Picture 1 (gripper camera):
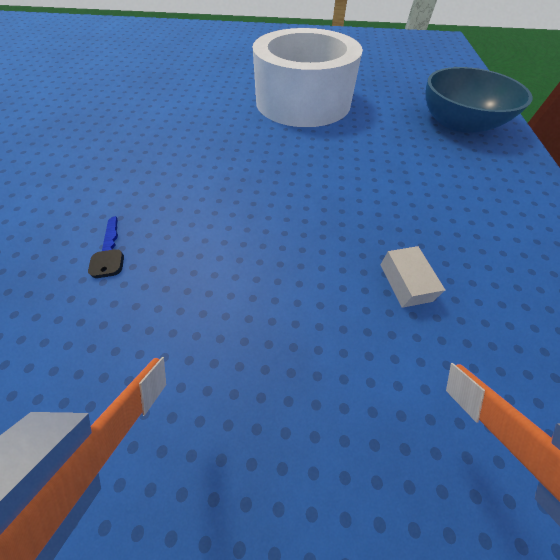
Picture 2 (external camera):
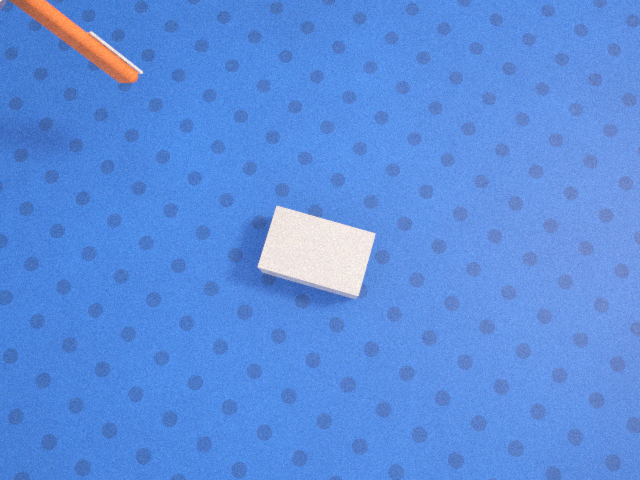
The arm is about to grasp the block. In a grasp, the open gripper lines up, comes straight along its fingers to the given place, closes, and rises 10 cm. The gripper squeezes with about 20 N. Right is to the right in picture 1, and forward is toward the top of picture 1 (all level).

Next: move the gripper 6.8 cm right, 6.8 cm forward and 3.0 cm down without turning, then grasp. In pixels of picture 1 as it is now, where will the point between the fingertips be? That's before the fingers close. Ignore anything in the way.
(408, 270)

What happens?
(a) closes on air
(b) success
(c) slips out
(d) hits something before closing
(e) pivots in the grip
b
